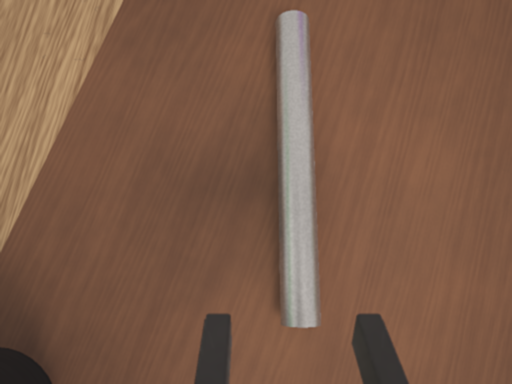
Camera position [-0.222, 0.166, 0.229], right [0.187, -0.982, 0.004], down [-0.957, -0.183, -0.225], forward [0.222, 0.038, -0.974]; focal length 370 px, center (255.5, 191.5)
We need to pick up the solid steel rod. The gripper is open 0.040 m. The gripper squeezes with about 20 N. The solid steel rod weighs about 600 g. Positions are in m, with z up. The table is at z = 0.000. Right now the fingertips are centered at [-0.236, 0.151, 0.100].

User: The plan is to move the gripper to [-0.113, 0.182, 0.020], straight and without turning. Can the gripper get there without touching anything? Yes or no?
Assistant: No

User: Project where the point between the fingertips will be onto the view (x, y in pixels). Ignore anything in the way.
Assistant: [262, 93]

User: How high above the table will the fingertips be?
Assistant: 0.020 m

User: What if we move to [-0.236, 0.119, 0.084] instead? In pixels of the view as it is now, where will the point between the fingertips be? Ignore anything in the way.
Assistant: [372, 339]

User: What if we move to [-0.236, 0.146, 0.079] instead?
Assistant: [298, 323]
